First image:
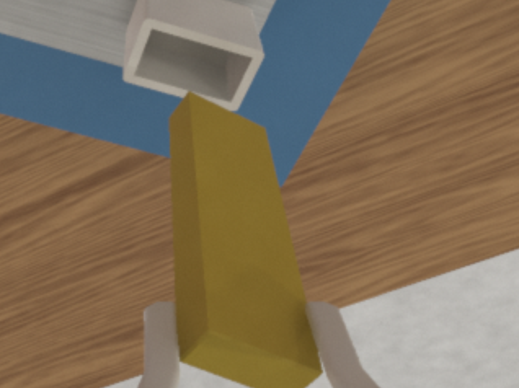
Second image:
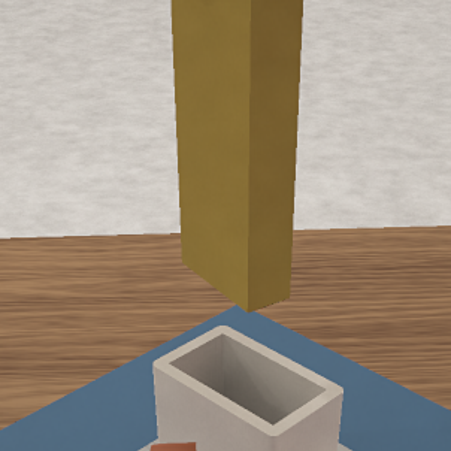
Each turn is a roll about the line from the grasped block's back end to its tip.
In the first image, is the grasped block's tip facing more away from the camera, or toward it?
Away
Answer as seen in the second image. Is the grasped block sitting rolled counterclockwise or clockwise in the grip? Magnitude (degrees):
Clockwise, 29°
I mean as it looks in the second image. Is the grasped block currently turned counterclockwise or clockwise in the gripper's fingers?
Clockwise
